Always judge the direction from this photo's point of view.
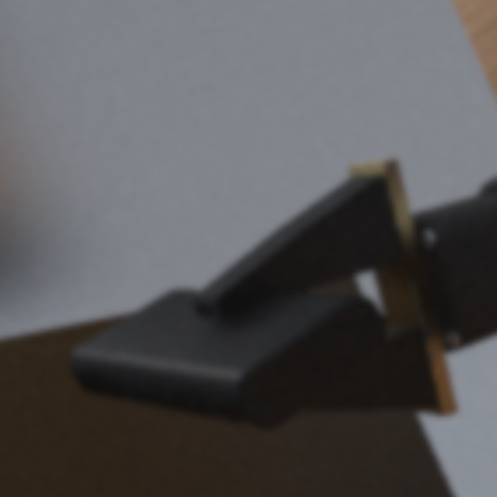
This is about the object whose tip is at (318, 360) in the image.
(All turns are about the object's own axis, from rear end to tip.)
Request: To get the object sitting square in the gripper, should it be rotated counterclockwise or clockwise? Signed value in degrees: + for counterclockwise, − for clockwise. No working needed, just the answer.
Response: -16
